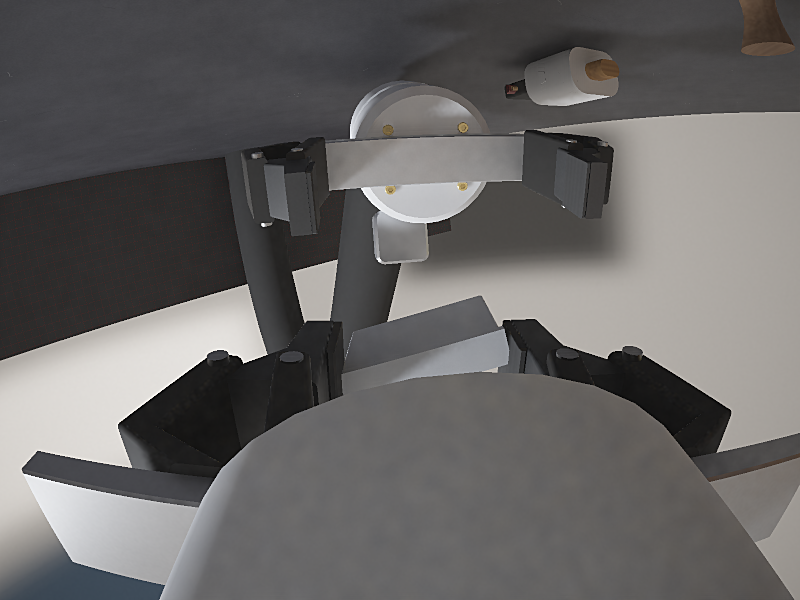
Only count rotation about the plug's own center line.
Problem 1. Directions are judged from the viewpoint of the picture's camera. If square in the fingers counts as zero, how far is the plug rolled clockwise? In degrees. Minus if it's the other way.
-17
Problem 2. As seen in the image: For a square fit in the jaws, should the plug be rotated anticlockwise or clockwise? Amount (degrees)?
clockwise, 17°
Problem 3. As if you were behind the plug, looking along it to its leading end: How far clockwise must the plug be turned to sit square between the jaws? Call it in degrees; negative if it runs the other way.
17
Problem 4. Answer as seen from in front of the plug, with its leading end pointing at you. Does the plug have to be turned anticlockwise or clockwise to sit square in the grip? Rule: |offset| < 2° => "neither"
anticlockwise
